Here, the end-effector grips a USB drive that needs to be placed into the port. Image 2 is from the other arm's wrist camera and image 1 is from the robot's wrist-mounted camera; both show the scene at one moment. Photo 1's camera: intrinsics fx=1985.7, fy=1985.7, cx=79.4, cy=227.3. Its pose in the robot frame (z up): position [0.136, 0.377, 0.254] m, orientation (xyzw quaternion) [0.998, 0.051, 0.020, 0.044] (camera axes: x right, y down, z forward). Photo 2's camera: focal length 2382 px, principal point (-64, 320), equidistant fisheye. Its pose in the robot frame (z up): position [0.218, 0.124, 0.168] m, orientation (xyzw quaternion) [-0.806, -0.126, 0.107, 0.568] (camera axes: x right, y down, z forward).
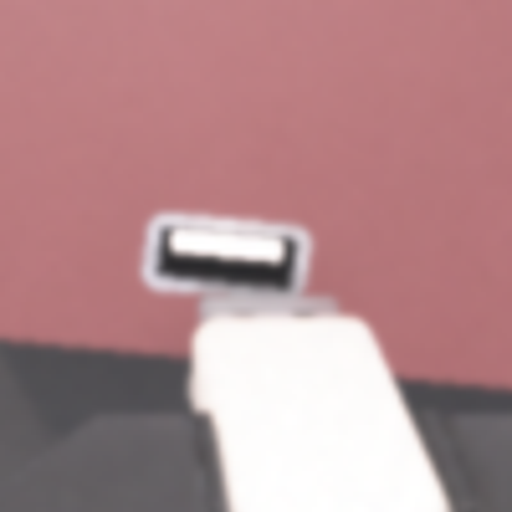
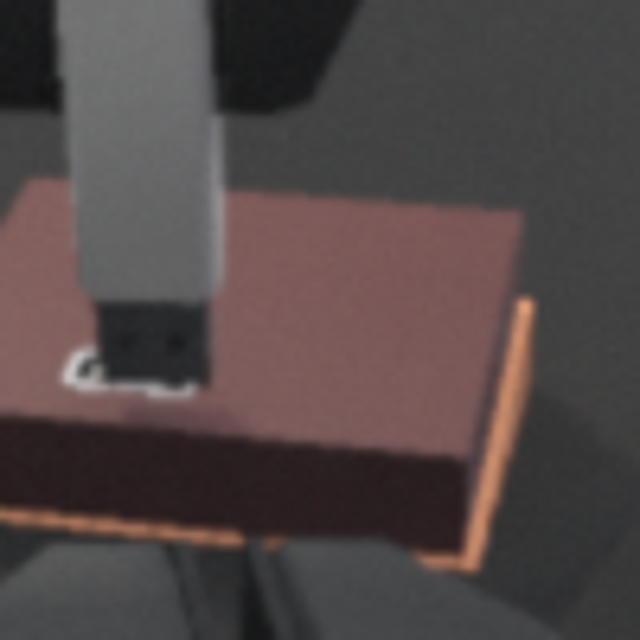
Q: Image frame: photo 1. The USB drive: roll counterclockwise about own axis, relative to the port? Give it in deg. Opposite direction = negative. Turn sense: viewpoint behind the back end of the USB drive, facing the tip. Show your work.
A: Across its tip, its midline runs from (199, 319) to (332, 318)
Matched to the port, that would run from (199, 312) to (331, 325)
So it's rolled about 6° counterclockwise
Answer: 6
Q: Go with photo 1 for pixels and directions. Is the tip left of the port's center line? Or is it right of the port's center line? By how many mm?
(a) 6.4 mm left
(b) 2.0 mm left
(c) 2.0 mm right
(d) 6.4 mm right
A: c
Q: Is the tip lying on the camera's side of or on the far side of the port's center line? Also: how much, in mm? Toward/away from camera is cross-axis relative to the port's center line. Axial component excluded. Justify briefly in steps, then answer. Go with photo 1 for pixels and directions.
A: Photo 1: tip at (266, 319), port at (226, 257)
Photo 2: tip at (157, 376), port at (133, 372)
Let g be the gap along the axis, d the offset away from photo 1's camera, and s the offset to the right in photo 1
s ≈ 2.0 mm
In photo 1 it looks 6.2 mm out along the axis: 0.33 g + 0.94 d - 0.02 s = 6.2
In photo 2 it looks -0.6 mm out along the axis: 0.84 g - 0.54 d + 0.05 s = -0.6
Solving: g = 2.8 mm, d = 5.7 mm
Answer: far side, 5.7 mm
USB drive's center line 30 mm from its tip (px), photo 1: (308, 456)
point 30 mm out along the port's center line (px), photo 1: (259, 385)
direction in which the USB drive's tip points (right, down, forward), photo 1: [-0.02, -0.30, 0.95]
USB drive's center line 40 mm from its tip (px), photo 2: (138, 36)
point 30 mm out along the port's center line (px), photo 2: (116, 129)
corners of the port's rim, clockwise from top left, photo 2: (83, 354), (195, 364), (184, 391), (71, 380)
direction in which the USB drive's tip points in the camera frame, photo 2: [0.09, 0.85, 0.52]
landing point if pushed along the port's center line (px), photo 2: (158, 398)
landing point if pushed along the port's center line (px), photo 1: (262, 308)
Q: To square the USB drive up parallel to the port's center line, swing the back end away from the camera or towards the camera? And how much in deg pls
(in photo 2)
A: 0°
